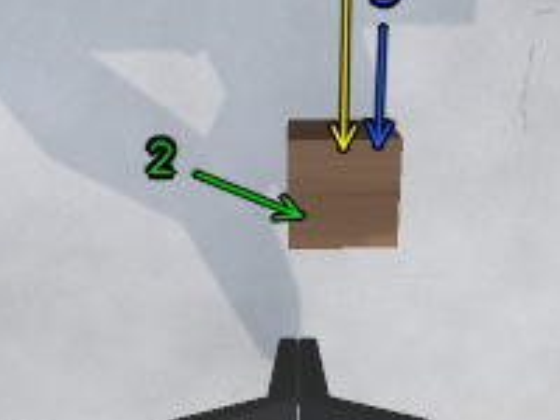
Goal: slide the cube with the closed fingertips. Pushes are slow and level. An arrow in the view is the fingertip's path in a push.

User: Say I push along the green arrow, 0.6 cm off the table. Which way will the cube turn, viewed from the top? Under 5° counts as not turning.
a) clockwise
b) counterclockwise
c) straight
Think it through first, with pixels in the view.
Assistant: The push goes from [196, 174] to [299, 215].
In the view, it goes mostly right.
The center of mass is at [340, 181]. Projected to the push's height, it's at [339, 175].
The push's line passes below the center of mass.
Pushing right, below the center of mass, turns it counterclockwise.
Answer: b
